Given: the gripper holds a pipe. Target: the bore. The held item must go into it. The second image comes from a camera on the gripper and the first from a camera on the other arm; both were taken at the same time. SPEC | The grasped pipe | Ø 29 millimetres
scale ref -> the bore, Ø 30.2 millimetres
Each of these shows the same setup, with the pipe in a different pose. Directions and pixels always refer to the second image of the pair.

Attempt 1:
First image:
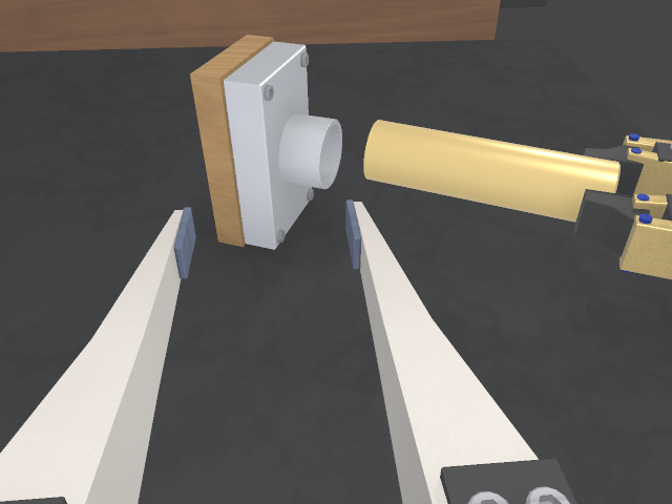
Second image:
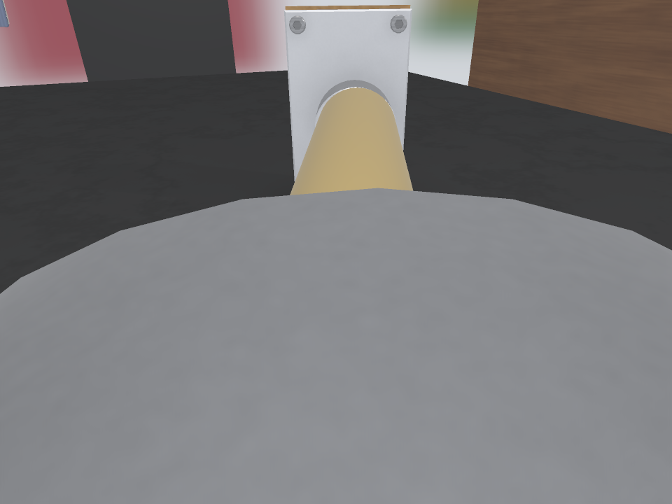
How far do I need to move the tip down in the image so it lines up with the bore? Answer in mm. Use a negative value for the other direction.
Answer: 6
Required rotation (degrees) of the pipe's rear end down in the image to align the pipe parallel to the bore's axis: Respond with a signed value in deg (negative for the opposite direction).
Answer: -0.9
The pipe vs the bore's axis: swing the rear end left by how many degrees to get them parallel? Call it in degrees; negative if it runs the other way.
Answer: -2.2

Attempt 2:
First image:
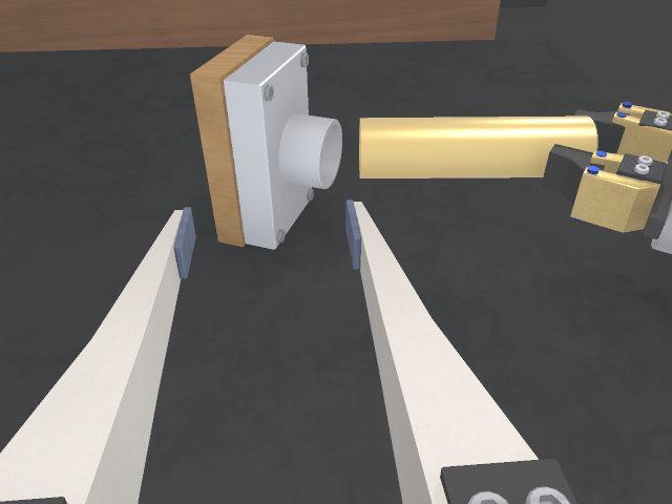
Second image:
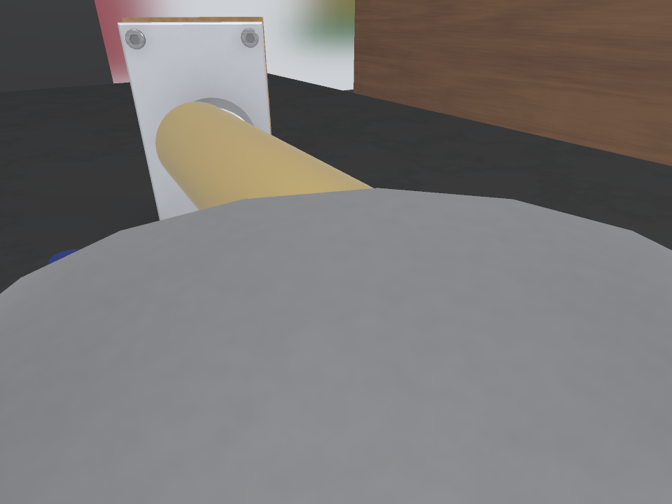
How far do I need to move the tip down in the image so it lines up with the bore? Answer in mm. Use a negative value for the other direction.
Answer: 8
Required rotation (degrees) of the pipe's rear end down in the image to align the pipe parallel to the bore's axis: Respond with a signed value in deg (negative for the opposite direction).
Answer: 0.2
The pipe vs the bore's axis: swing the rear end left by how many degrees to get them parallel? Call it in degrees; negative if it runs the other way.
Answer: 18.8
